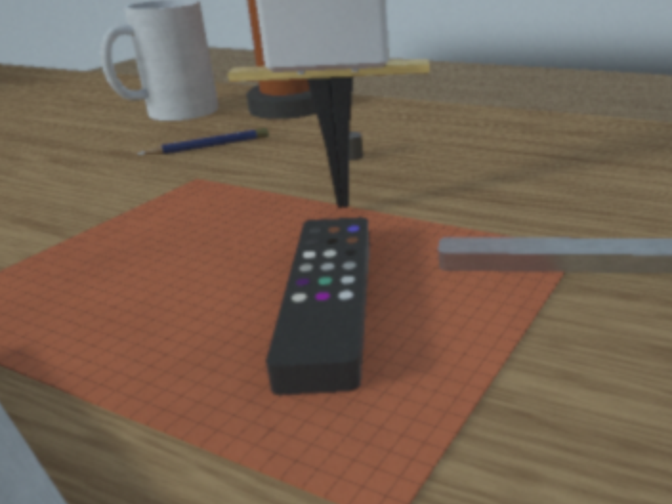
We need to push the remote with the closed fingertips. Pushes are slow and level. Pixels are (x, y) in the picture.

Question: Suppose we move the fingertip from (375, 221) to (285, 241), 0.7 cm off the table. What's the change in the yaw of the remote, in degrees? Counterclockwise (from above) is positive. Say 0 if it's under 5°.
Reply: 16
